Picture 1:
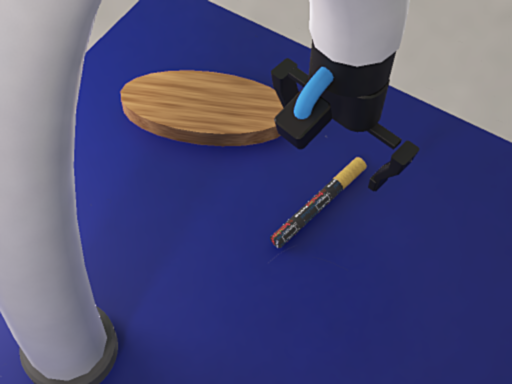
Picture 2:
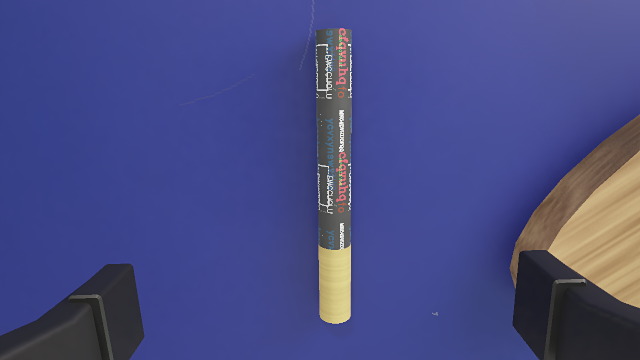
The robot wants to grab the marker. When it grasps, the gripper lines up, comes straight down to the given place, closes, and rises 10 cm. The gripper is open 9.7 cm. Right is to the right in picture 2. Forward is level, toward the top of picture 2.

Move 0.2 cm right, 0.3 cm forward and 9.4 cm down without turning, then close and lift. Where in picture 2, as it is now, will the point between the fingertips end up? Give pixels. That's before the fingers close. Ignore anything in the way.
[328, 187]

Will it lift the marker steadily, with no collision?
Yes
